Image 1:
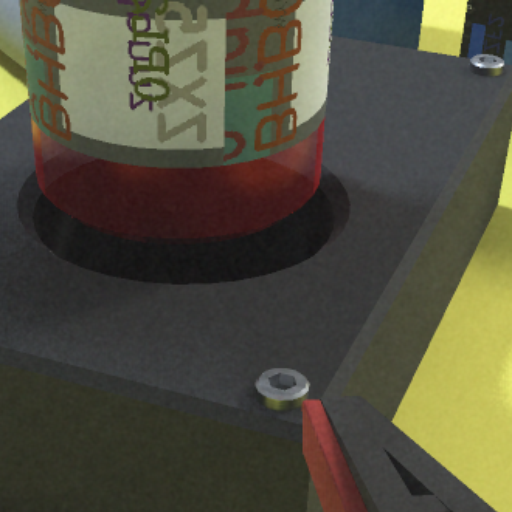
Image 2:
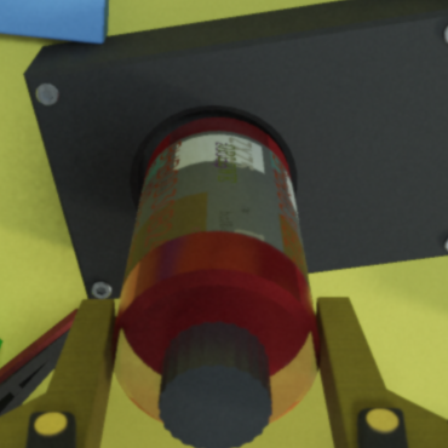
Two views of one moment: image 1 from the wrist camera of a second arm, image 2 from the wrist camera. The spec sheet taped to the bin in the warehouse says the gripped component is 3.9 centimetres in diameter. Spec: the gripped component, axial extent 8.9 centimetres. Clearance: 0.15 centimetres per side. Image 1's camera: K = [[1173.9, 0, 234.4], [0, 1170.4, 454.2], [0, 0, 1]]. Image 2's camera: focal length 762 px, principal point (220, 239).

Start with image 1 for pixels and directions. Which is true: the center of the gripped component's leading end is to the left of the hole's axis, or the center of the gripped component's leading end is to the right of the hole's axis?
left
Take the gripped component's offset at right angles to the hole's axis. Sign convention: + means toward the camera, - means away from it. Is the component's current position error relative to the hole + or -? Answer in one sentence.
The error is -.
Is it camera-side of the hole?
No.
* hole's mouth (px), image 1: (184, 198)
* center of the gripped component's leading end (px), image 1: (179, 181)
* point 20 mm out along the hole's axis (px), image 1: (184, 55)
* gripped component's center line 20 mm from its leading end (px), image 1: (177, 38)
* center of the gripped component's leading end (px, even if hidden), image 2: (217, 182)
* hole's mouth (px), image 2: (213, 185)
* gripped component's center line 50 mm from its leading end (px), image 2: (216, 283)
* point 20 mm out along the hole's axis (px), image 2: (213, 219)
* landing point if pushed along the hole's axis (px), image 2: (217, 180)
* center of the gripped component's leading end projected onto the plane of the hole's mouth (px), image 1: (179, 192)
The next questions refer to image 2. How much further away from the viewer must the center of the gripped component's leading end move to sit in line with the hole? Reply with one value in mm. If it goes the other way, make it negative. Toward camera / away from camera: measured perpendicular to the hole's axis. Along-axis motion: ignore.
1.6
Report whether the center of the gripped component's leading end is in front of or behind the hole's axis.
in front
